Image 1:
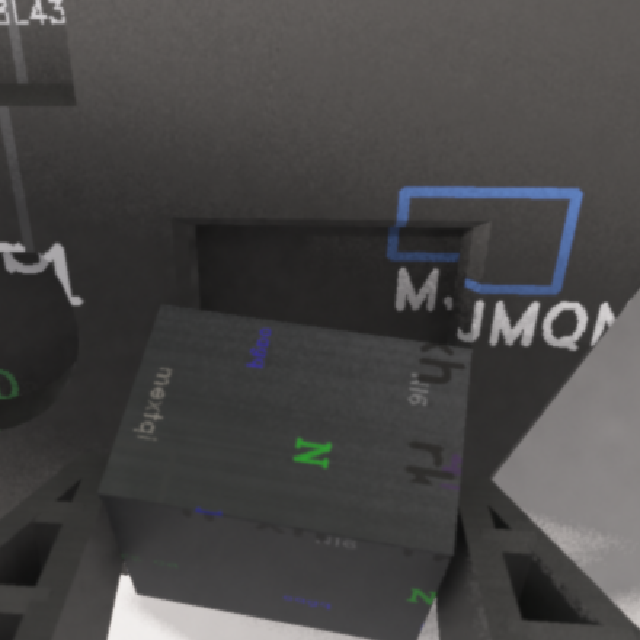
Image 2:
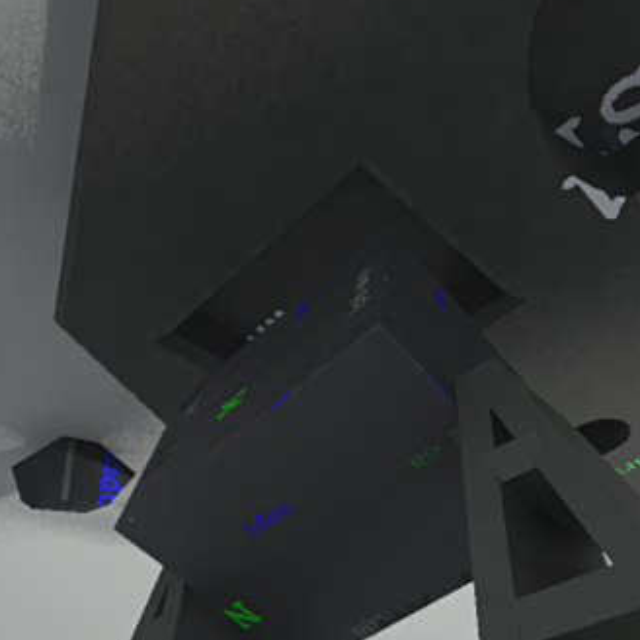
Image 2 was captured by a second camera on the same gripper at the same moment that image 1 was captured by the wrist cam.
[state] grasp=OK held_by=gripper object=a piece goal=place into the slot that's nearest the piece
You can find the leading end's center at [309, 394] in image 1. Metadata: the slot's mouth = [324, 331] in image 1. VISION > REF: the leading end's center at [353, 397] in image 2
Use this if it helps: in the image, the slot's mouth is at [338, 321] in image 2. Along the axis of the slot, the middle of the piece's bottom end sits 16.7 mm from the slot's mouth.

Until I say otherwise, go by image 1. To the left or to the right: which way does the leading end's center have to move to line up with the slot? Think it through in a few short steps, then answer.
Leading end at [309, 394], slot at [324, 331]
Gap along the axis ≈ 16.7 mm
Pushed straight in, it lands at [310, 332]
Its miss has a component of 14.1 px to the left
Scale that way ≈ 6.42 px/mm
Offset = 14.1 / 6.42 = 2.2 mm
Answer: right

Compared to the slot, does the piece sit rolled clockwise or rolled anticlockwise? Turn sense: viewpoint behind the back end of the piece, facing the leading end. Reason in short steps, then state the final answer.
Across its leading end, its midline runs from [173, 373] to [450, 416]
Matched to the slot, that would run from [174, 376] to [451, 413]
So it's rolled about 2° clockwise
Answer: clockwise

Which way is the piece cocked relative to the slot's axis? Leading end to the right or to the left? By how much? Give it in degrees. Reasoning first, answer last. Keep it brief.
Leading end at [309, 394]
20 mm back along its center line: [283, 520]
If it were straight, that would be at [306, 489]
The difference has a component of 24.0 px to the left
At about 7.93 px/mm, that's 24.0 / 7.93 = 3.0 mm
Its back end leans asin(3.0 / 20) = 9° that way, so its leading end points to the right
Answer: 9 degrees right

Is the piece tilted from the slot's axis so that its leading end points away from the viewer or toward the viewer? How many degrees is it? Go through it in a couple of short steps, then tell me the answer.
Leading end at [309, 394]
20 mm back along its center line: [283, 520]
If it were straight, that would be at [306, 489]
The difference has a component of 39.3 px away from the viewer
At about 5.82 px/mm, that's 39.3 / 5.82 = 6.8 mm
Its back end leans asin(6.8 / 20) = 20° that way, so its leading end points toward the viewer
Answer: 20 degrees toward
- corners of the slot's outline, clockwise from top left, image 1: [185, 230], [475, 234], [447, 419], [197, 412]
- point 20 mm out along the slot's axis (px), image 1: [324, 407]
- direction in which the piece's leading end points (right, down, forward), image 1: [0.20, -0.83, 0.52]
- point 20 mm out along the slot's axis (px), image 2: [345, 424]
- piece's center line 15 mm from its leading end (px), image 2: [345, 459]
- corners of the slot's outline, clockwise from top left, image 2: [170, 340], [360, 172], [508, 302], [322, 423]
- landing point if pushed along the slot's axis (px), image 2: [346, 313]

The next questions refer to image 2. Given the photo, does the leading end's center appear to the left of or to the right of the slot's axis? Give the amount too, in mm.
1.5 mm right

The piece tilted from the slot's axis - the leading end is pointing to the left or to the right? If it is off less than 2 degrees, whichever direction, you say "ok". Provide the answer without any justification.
right

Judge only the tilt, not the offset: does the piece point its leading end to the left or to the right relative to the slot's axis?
right
